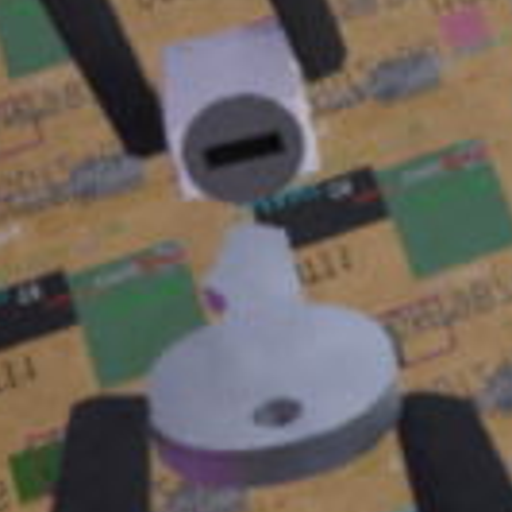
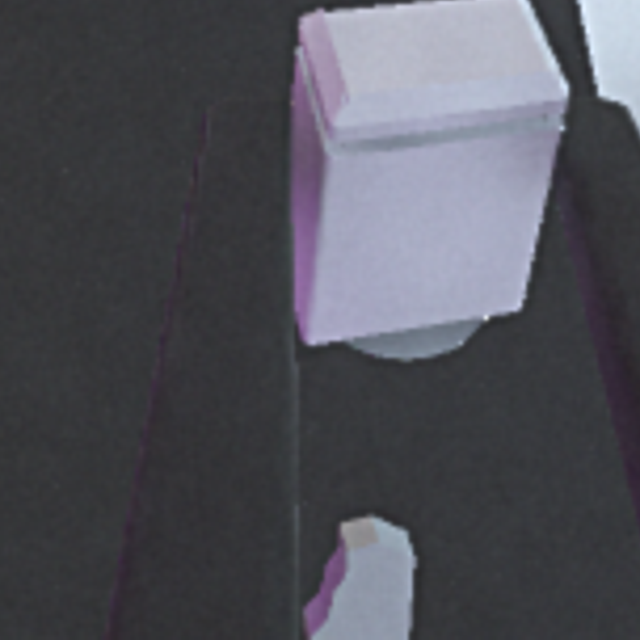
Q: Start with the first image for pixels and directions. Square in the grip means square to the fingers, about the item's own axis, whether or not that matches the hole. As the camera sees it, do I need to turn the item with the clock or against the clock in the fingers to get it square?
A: with
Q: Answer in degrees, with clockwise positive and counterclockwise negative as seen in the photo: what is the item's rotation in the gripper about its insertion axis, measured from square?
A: -12.6°
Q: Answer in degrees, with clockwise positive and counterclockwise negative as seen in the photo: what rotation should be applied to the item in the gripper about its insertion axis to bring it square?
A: +12.6°
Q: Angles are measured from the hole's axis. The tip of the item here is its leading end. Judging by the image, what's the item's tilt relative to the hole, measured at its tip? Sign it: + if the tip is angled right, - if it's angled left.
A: -1.6°
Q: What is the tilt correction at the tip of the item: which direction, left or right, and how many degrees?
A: Right, 1.6°
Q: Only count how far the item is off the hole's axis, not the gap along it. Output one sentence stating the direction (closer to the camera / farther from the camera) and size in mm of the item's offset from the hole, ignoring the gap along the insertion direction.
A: The item is 5 mm closer to the camera.
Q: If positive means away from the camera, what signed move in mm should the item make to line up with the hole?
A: +5 mm
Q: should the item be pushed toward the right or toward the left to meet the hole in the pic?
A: toward the right
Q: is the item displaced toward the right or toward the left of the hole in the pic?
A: toward the left
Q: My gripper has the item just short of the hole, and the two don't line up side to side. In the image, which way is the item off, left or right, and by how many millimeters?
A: Left, 2 mm
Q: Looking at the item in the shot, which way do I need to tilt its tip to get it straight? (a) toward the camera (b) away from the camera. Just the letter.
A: a
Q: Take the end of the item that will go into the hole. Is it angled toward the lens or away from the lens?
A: Away from the lens
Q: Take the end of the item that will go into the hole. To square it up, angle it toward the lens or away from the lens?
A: Toward the lens
